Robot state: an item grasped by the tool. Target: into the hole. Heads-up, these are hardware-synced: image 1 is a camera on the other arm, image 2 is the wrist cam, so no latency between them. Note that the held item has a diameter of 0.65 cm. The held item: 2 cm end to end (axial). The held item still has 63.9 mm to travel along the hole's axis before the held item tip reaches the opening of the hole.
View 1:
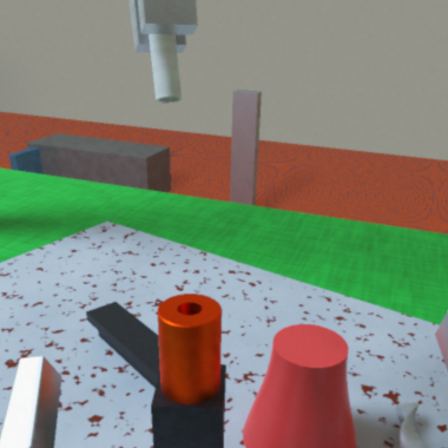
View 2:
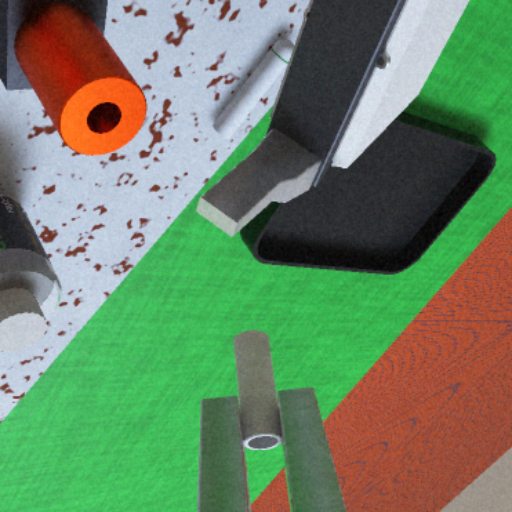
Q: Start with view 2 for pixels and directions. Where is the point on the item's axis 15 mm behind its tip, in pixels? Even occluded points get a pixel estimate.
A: x=259, y=413

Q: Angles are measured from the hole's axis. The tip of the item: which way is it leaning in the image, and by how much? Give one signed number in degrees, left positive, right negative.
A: -22°

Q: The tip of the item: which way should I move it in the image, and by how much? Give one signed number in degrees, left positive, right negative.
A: 22°

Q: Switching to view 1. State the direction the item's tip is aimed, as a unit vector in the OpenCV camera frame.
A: [0.09, 0.99, 0.11]

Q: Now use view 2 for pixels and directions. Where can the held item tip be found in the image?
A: x=251, y=339

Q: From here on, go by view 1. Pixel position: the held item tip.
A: x=169, y=99

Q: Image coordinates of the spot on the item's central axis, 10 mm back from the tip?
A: x=164, y=58

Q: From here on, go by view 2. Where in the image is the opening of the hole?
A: x=104, y=118

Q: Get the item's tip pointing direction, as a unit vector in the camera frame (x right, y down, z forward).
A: [-0.09, -0.83, 0.55]

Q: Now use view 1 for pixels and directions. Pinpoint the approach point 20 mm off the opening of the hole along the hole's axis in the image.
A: x=189, y=251

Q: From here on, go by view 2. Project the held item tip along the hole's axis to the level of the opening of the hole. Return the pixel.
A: x=117, y=132

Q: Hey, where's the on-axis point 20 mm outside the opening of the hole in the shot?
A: x=140, y=174

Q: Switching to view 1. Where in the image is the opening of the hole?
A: x=189, y=308

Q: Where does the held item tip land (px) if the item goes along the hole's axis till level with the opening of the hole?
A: x=175, y=314

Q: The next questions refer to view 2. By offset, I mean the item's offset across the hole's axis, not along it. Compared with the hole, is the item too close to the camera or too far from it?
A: Too far

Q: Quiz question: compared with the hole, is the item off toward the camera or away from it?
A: Away from it

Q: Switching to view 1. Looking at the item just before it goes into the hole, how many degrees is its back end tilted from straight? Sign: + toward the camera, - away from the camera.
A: -22°

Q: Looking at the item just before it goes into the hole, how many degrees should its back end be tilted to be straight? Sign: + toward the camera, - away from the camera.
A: +22°

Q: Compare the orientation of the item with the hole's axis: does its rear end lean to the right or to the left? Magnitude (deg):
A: 5° left

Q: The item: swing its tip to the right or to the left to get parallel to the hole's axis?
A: left
